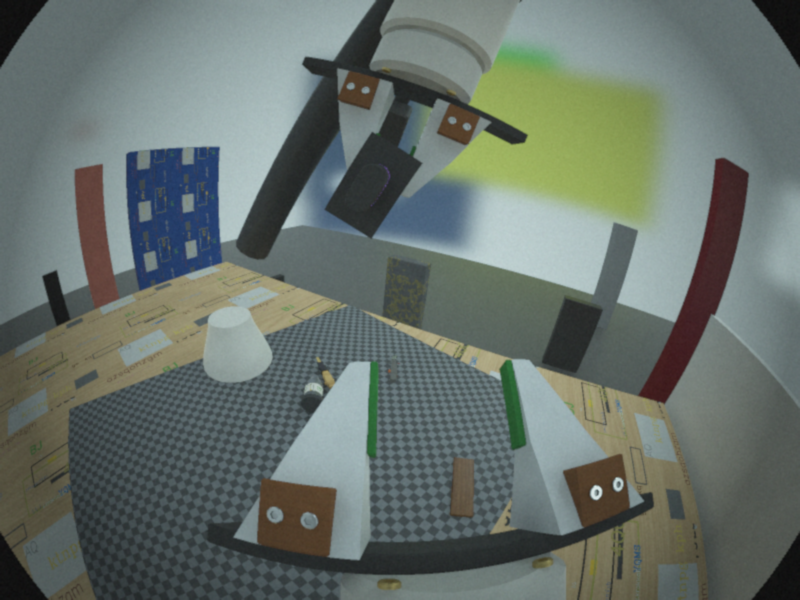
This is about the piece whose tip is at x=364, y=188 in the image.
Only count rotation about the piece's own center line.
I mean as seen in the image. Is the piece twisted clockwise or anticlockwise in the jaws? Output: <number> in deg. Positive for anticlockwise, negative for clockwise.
-13

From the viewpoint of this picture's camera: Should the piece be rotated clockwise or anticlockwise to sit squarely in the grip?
Anticlockwise
